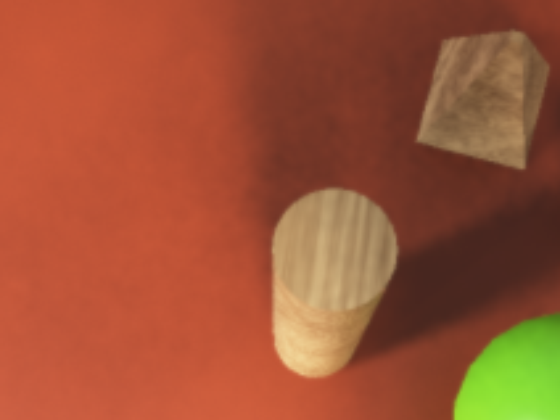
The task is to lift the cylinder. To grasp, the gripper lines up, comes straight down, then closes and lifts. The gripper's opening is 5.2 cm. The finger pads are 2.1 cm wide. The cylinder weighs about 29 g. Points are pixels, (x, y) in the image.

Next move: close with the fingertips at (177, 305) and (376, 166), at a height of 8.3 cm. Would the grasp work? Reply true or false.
false
